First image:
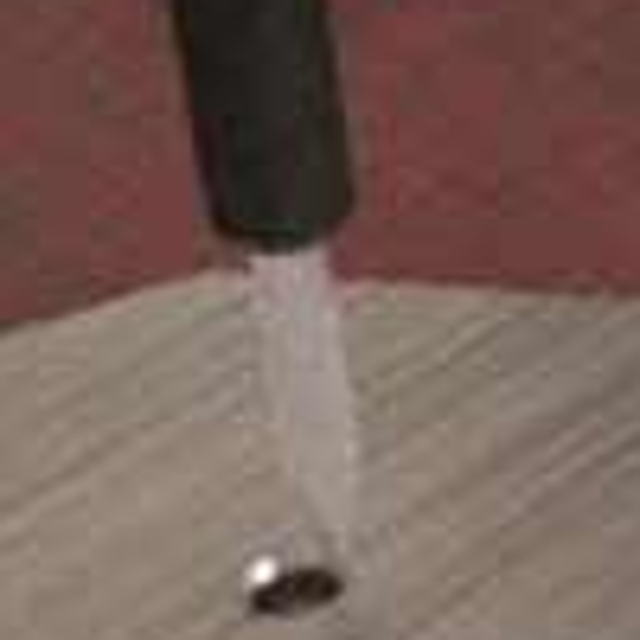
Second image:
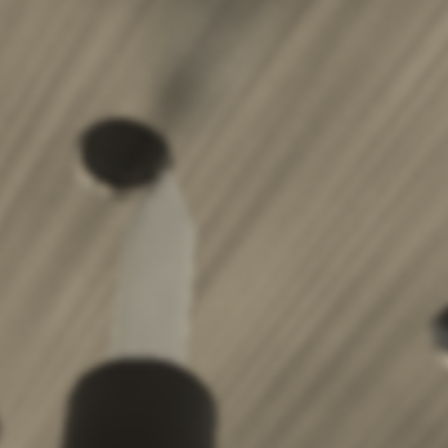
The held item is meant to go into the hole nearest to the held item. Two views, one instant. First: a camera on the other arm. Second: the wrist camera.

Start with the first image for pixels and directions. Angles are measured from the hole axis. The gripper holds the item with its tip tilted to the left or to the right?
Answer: The tip is tilted to the left.

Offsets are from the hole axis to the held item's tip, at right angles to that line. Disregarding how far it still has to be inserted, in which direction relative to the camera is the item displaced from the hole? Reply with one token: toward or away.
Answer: toward

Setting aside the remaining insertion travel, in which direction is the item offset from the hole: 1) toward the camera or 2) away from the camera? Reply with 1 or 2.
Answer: 1

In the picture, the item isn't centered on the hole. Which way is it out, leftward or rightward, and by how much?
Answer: Rightward, 3.7 mm

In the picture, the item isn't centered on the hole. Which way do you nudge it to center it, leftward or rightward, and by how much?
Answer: Leftward, 3.7 mm

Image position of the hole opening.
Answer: (292, 585)

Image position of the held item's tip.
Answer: (337, 558)

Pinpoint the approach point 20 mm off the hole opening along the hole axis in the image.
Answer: (243, 353)

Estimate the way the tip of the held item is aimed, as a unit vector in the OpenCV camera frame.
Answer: [0.08, 0.88, 0.46]

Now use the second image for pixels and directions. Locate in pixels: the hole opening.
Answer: (121, 160)

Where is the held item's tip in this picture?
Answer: (166, 173)

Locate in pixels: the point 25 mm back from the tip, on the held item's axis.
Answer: (145, 373)

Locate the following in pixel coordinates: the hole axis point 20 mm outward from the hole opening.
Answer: (91, 311)

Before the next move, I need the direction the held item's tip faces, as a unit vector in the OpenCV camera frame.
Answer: [0.03, -0.76, 0.65]

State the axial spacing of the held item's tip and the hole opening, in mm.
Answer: 2.3 mm

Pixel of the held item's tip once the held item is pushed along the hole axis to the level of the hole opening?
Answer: (168, 157)

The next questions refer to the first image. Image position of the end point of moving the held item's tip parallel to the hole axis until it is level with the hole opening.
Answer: (342, 584)

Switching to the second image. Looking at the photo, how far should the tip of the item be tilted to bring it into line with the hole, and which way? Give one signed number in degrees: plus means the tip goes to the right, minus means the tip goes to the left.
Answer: 2°

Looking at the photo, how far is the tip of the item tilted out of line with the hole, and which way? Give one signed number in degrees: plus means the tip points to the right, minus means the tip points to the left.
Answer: -2°
